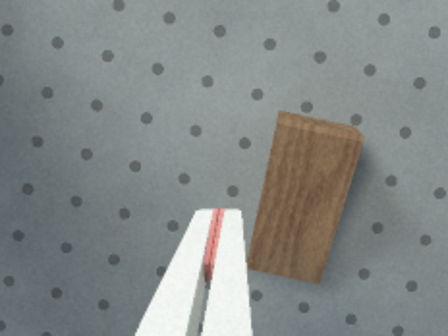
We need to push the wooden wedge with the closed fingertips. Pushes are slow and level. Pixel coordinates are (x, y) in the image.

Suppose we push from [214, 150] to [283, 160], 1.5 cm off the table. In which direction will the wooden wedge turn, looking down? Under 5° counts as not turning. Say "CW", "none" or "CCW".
CW

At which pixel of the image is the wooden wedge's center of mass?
[305, 181]
